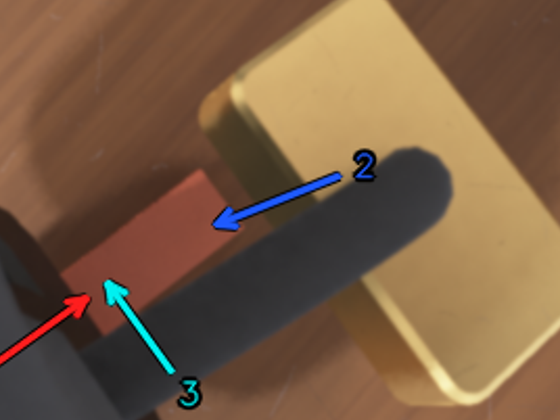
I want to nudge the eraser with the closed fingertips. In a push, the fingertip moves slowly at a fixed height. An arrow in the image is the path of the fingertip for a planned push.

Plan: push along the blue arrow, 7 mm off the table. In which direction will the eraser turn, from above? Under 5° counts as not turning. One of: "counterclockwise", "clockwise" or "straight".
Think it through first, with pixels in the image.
The push goes from [338, 176] to [217, 224].
In the image, it goes mostly left.
The center of mass is at [149, 252].
The push's line passes through the center of mass.
Pushing left, through the center of mass, slides it with almost no turn.
Answer: straight
